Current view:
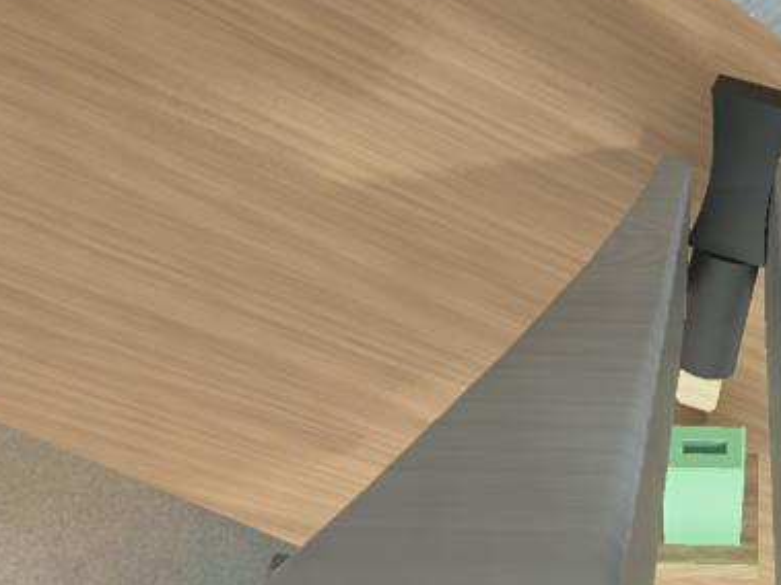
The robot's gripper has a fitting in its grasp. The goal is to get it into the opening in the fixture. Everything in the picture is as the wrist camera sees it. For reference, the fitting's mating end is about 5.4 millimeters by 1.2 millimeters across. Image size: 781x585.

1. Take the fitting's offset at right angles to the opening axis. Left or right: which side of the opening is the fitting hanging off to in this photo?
left
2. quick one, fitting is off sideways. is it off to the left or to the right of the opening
to the left
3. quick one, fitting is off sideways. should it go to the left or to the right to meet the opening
to the right
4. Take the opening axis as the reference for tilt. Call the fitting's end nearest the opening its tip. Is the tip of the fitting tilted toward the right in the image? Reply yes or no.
no
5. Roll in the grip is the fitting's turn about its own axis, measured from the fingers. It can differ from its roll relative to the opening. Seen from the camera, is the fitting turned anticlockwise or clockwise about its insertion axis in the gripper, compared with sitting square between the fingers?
Clockwise
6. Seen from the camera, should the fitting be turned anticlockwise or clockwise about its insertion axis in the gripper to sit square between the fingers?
Anticlockwise
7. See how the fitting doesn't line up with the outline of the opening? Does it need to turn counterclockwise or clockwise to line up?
counterclockwise
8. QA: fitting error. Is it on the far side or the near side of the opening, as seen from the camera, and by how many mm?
Near side, 0.9 mm
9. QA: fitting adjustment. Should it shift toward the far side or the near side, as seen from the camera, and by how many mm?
Far side, 0.9 mm
